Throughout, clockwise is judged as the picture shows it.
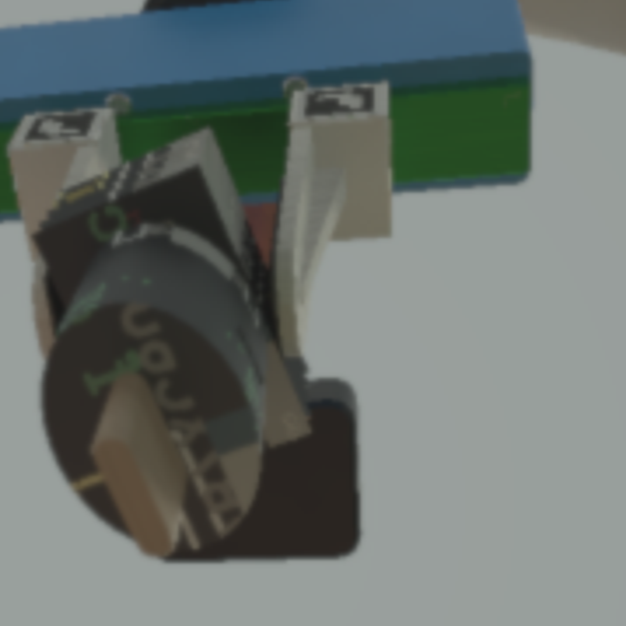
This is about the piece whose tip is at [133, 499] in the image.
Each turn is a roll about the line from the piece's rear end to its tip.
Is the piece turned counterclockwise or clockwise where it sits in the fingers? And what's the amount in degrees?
counterclockwise, 17 degrees
